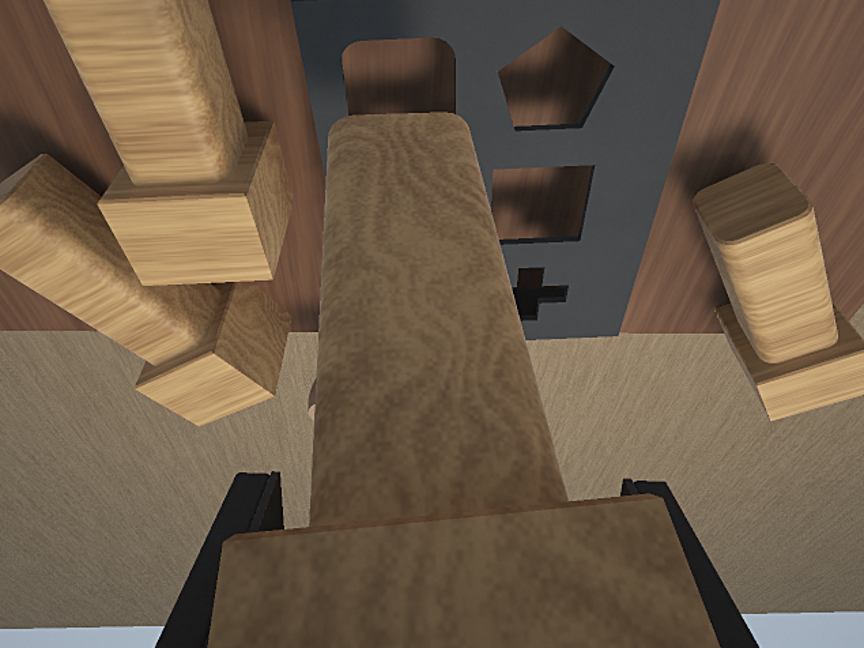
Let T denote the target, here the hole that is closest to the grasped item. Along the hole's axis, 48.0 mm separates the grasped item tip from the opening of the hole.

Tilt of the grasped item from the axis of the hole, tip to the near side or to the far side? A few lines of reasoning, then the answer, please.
If it were straight, the grasped item would be seen about 34° from end-on
It's seen about 38° from end-on
Its back end leans 38 - 34 = 4° to the far side, so its tip points to the near side
Final answer: Near side
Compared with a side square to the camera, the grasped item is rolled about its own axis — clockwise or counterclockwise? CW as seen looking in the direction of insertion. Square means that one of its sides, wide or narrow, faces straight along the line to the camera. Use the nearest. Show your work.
Across its tip, its midline runs from (336, 171) to (461, 166)
Square to the camera, that would run from (337, 175) to (461, 163)
So it's rolled about 4° clockwise
Final answer: Clockwise
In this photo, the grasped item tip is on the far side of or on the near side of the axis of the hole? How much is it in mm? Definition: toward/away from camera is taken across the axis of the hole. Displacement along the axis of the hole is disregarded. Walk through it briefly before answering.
Tip at (399, 169), hole at (400, 93)
Gap along the axis ≈ 48.0 mm
Pushed straight in, it lands at (401, 90)
Its miss has a component of 3.6 px to the near side
Scale that way ≈ 2.68 px/mm
Offset = 3.6 / 2.68 = 1.3 mm
Final answer: 1.3 mm to the near side
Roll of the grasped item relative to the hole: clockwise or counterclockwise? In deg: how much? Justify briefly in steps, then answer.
Across its tip, its midline runs from (336, 171) to (461, 166)
Matched to the hole, that would run from (337, 174) to (461, 163)
So it's rolled about 3° clockwise
Final answer: 3° clockwise
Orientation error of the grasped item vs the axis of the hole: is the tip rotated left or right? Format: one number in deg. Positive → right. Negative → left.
-4
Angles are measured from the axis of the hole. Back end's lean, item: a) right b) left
a
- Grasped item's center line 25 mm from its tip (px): (406, 231)
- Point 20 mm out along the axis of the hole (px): (400, 122)
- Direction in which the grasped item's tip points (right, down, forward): [-0.10, -0.71, 0.70]
